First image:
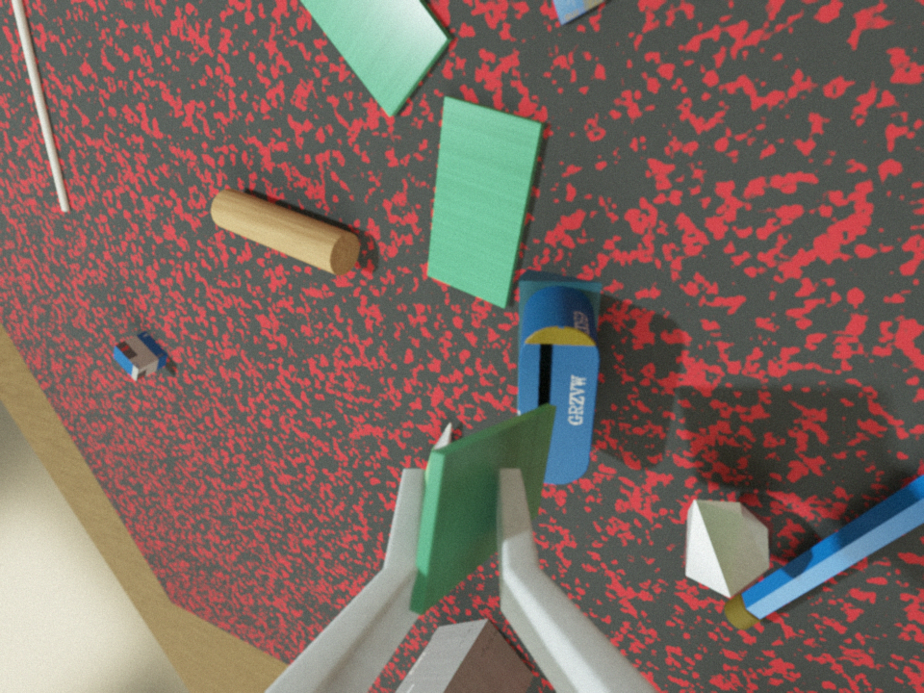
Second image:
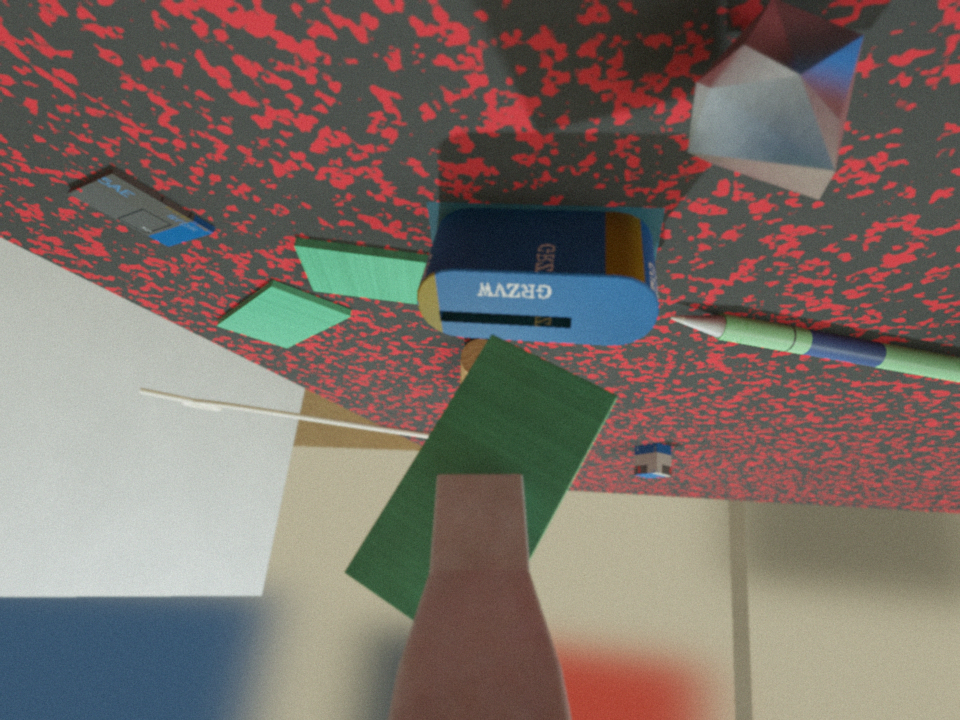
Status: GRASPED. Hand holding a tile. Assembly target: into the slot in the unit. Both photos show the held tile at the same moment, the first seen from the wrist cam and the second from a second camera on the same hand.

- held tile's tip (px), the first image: (542, 459)
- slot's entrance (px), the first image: (544, 392)
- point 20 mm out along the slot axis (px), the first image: (543, 435)
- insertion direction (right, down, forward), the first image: [0.13, -0.51, 0.85]
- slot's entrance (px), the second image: (504, 319)
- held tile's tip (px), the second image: (552, 365)
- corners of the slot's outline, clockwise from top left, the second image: (438, 310), (571, 317), (571, 328), (440, 321)
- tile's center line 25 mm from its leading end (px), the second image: (499, 457)
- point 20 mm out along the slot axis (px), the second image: (494, 377)
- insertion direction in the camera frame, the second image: [0.14, -0.72, 0.68]
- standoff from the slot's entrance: 15.1 mm
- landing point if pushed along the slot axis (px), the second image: (556, 321)
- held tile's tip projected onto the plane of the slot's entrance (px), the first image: (543, 426)

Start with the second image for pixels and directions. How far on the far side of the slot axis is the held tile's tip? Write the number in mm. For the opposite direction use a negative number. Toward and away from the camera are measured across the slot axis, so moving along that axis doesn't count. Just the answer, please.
-1.3

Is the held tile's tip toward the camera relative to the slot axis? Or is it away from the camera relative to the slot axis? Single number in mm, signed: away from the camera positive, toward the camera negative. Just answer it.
-1.3

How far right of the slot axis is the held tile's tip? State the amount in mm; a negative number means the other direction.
13.0

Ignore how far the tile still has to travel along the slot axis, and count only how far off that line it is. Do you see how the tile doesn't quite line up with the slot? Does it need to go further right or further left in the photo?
It needs to go further left.

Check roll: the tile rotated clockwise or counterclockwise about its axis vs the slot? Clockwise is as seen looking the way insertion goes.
clockwise

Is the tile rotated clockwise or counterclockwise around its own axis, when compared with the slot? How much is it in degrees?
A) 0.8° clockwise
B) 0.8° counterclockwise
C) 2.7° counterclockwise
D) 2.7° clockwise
D

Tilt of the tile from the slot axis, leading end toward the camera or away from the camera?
toward

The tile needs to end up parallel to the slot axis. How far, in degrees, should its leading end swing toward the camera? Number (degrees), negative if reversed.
-25.1

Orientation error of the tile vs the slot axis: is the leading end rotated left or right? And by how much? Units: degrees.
22.7° right
